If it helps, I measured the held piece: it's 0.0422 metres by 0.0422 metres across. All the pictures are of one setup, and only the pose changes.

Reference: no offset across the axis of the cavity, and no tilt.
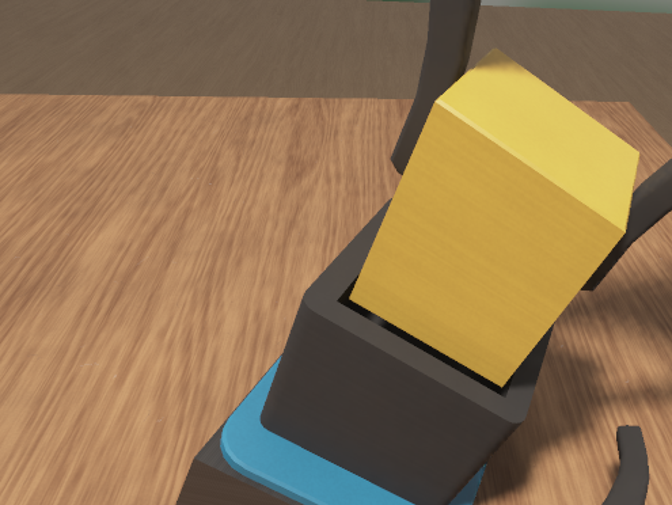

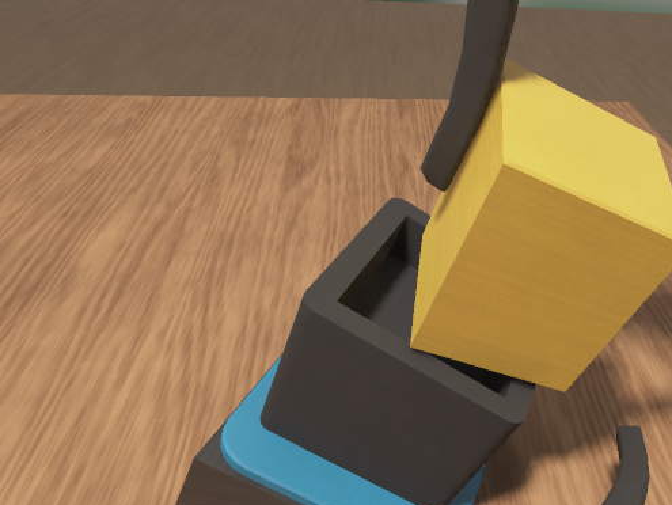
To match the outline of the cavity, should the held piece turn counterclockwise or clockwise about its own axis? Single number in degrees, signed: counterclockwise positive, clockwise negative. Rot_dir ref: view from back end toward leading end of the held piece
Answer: -17
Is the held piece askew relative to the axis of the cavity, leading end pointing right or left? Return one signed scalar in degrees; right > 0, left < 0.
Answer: 2
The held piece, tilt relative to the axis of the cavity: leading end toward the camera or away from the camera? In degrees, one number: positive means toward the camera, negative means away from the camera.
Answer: -3
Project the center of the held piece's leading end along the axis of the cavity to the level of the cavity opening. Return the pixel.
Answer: (486, 319)
